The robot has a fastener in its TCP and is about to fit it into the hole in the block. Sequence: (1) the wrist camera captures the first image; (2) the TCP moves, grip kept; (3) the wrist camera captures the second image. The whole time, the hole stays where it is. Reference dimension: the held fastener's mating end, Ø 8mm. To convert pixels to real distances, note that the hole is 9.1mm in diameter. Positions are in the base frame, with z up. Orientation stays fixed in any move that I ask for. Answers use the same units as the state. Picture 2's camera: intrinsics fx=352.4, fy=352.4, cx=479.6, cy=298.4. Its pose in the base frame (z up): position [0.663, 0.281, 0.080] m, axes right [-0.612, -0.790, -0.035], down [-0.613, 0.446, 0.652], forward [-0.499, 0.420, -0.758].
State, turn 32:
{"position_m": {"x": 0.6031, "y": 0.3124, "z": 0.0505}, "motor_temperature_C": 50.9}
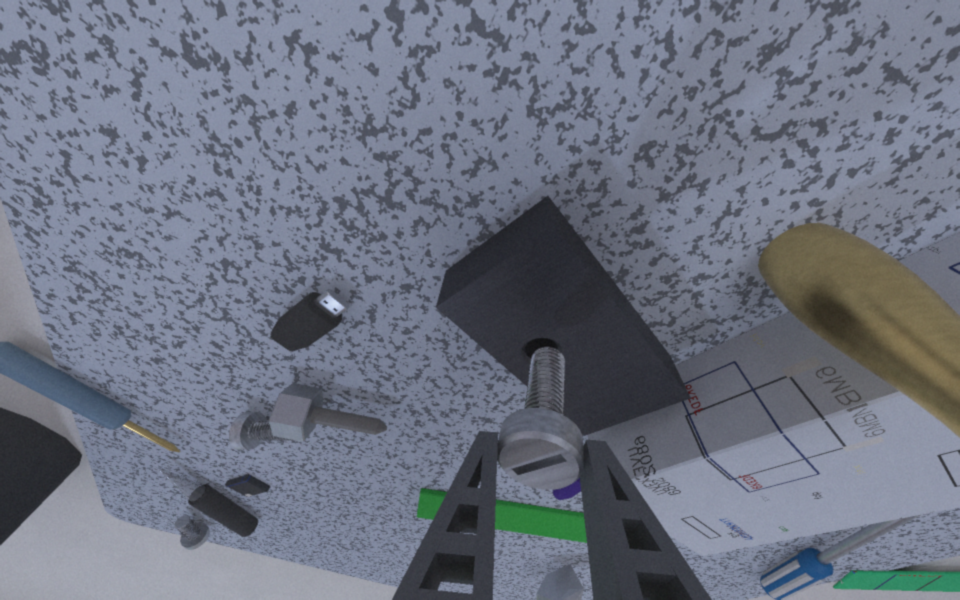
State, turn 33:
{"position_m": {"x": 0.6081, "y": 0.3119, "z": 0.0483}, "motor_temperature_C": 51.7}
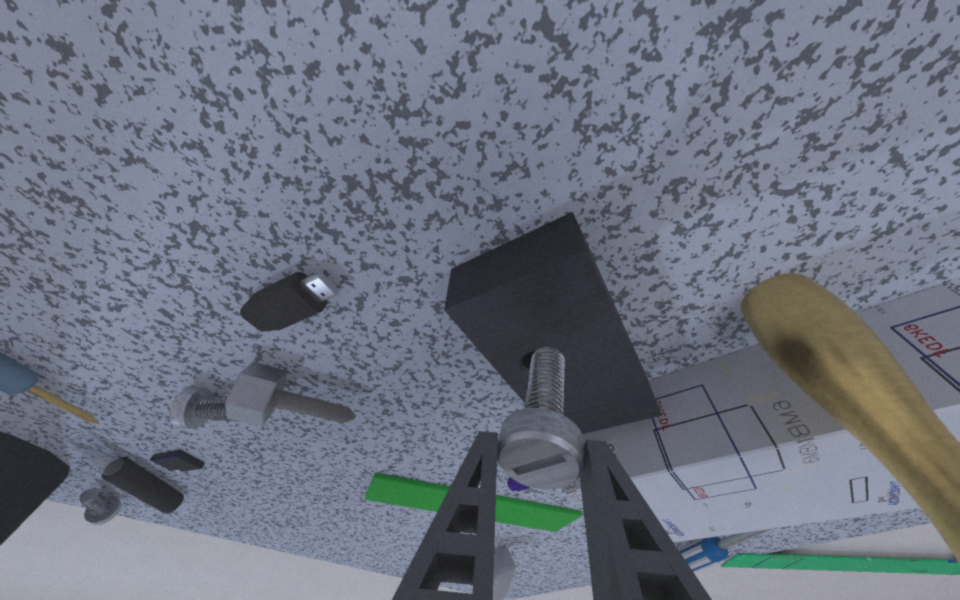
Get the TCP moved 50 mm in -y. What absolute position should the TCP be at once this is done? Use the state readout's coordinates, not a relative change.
{"x": 0.6081, "y": 0.2619, "z": 0.0483}
